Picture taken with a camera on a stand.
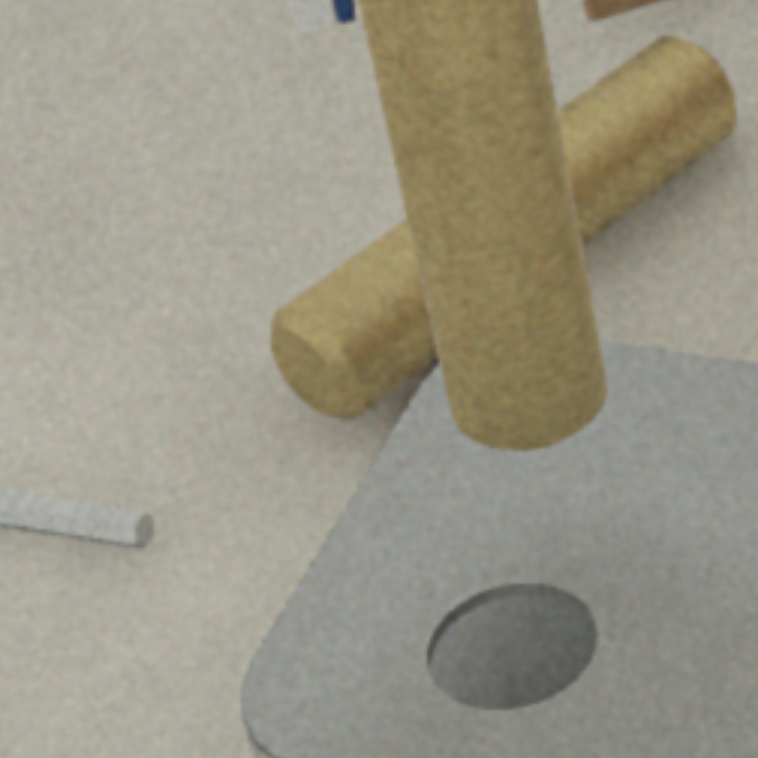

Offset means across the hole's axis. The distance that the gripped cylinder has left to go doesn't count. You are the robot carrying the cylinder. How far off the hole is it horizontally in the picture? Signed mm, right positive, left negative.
+8 mm
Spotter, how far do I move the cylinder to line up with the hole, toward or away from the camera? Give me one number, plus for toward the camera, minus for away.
+18 mm
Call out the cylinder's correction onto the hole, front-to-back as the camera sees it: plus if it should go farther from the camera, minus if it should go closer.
-18 mm
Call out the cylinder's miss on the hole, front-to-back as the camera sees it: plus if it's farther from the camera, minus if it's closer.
+18 mm
